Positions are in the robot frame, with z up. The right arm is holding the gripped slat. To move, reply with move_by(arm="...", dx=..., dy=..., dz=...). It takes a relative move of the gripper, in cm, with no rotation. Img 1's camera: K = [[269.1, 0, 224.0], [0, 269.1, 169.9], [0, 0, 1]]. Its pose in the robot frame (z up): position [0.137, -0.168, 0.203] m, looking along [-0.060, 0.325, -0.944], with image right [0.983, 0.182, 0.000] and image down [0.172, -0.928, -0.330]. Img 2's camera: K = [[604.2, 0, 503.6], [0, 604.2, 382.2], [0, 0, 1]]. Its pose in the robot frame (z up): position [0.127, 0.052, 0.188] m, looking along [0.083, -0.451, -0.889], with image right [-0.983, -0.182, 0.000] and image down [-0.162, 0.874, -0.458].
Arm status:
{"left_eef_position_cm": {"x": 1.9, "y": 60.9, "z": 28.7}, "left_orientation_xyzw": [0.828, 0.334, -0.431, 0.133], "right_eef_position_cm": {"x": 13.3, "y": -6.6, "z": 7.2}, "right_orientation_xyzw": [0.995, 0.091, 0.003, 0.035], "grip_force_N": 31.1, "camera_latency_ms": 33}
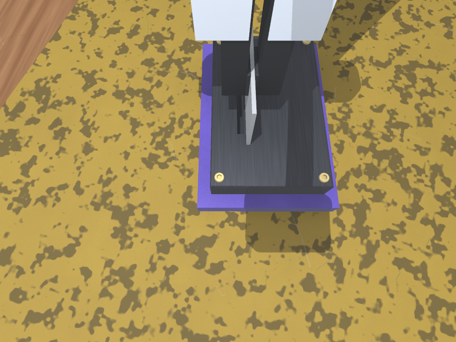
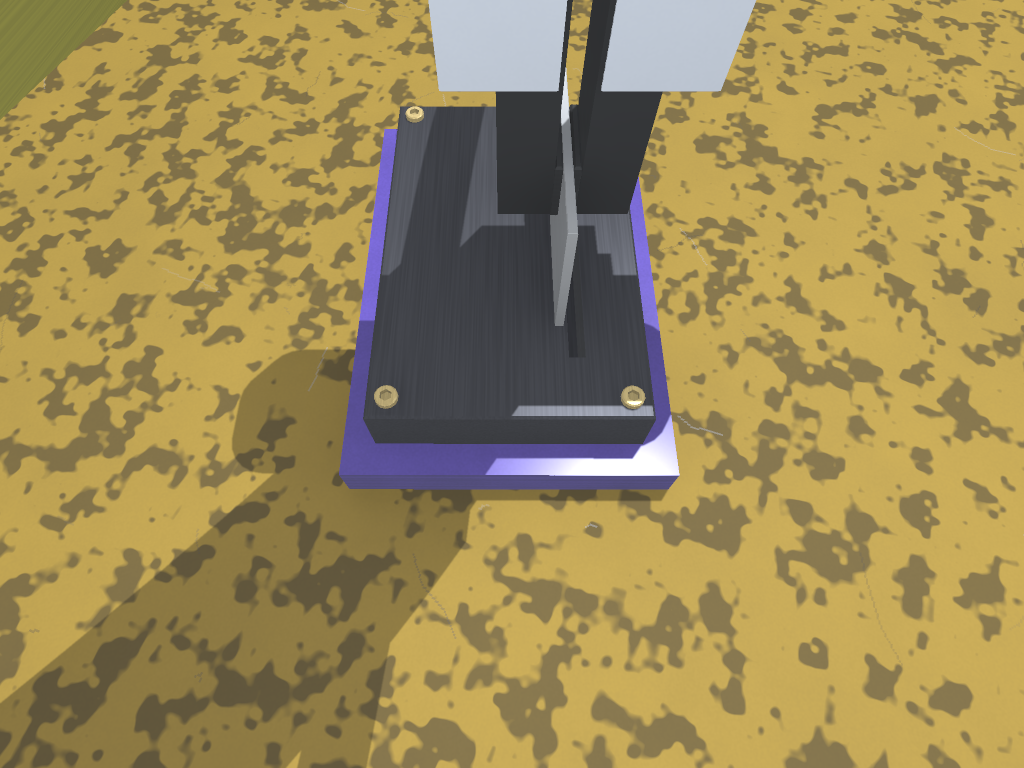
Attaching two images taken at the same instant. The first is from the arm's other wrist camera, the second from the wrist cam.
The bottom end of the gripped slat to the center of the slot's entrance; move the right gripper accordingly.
move_by(arm="right", dx=-0.6, dy=0.8, dz=0.0)
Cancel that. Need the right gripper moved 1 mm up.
move_by(arm="right", dx=0.0, dy=0.0, dz=0.1)
